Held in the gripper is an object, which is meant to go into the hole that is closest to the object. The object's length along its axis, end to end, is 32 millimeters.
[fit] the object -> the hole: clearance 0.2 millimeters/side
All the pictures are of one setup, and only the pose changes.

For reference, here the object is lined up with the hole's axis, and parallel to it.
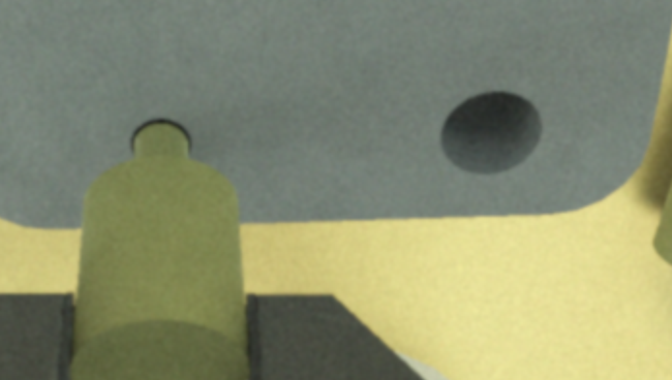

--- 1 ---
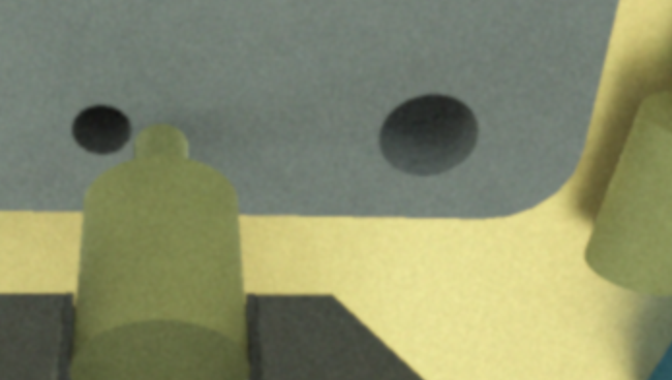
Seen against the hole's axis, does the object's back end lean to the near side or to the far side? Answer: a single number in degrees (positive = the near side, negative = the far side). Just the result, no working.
0

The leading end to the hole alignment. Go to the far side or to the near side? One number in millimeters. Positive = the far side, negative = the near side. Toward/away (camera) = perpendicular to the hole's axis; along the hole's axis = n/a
-1

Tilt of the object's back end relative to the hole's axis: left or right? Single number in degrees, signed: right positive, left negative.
0
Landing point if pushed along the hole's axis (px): (160, 138)
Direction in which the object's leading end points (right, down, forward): [0.01, -0.59, 0.80]

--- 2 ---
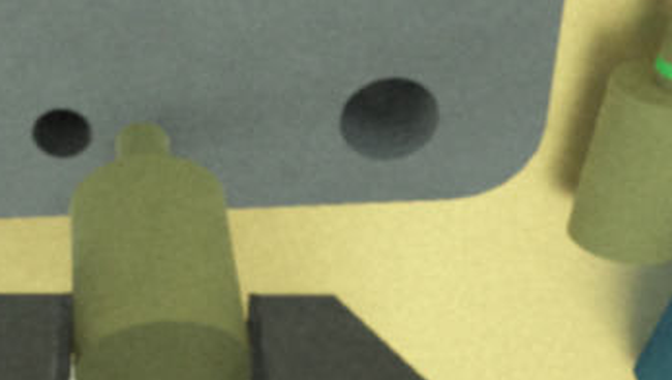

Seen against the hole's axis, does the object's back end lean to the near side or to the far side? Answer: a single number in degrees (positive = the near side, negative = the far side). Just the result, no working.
0

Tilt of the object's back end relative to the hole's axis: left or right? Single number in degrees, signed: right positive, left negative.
3
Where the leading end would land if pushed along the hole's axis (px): (141, 135)
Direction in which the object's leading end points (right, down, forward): [-0.06, -0.60, 0.80]

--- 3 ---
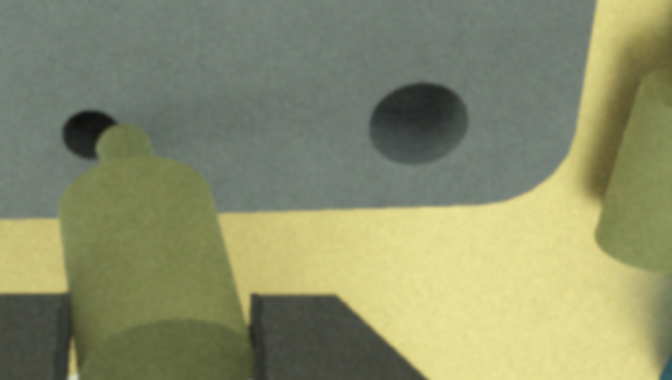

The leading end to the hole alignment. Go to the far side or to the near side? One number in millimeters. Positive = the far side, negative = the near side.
0

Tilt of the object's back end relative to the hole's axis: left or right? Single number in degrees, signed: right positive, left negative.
8
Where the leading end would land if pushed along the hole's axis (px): (124, 135)
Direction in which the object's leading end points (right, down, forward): [-0.12, -0.59, 0.80]

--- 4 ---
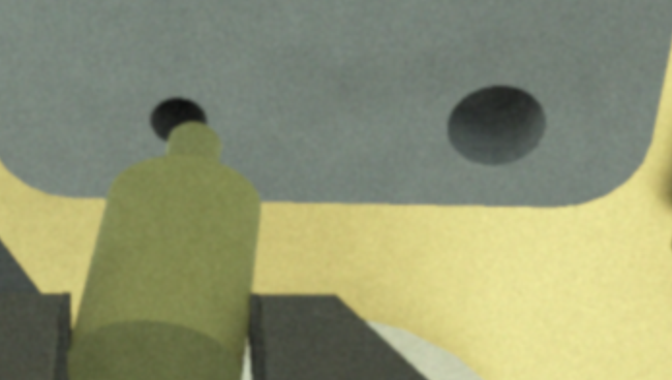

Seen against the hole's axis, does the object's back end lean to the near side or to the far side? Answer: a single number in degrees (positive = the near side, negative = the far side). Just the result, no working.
0

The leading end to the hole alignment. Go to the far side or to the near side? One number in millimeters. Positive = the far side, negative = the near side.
3

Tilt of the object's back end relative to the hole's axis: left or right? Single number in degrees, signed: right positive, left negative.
-2
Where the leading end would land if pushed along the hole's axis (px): (199, 101)
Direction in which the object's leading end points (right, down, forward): [0.13, -0.60, 0.79]

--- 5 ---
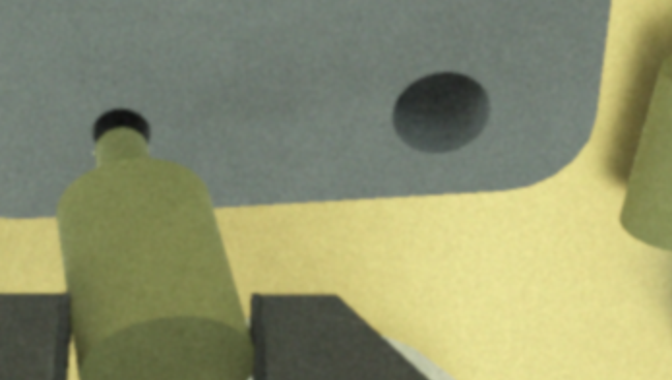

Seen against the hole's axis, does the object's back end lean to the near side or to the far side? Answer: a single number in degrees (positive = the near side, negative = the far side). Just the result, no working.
1

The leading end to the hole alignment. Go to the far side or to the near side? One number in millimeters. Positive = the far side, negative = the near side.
1

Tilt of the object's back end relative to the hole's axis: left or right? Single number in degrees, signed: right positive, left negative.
8
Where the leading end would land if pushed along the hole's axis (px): (122, 122)
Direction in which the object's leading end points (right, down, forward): [-0.13, -0.57, 0.81]

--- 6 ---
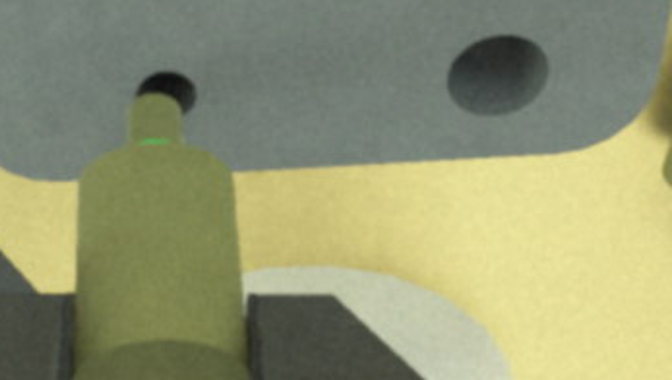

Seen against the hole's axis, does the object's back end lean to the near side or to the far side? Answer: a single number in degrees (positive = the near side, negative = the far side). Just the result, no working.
-5

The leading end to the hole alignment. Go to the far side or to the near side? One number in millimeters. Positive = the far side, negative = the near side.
0

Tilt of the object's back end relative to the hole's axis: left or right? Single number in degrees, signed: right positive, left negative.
1
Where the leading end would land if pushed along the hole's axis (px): (153, 93)
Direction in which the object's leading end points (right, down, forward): [-0.01, -0.72, 0.70]
